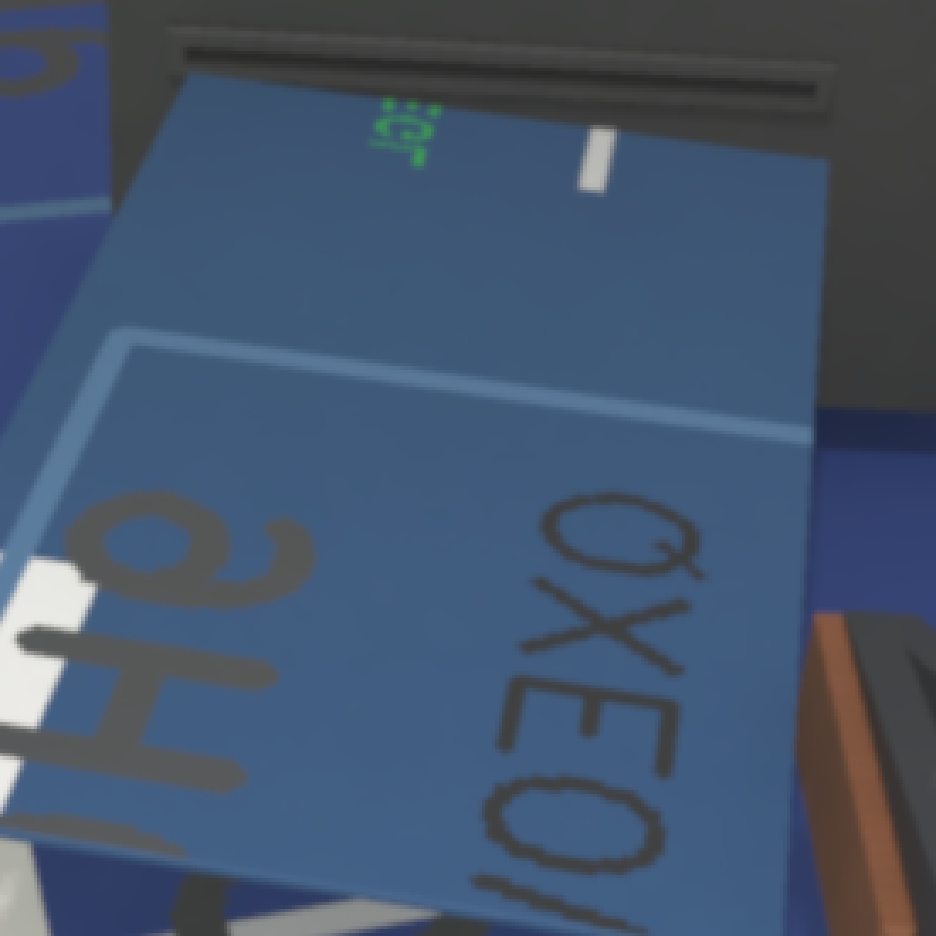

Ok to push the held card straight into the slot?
Not yet. Swing the held card's tail end 9.3° right, pivoting on its leading end. Then guide it straight in.
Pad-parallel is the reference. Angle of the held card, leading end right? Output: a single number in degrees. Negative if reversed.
9.3
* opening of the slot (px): (501, 73)
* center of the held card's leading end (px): (505, 119)
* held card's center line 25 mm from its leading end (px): (459, 281)
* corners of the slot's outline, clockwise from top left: (193, 47), (808, 82), (805, 98), (193, 64)
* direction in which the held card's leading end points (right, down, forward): [0.16, -0.60, 0.78]
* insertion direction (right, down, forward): [0.00, -0.62, 0.79]
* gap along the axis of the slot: 7.8 mm
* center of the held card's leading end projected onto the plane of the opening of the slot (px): (503, 74)
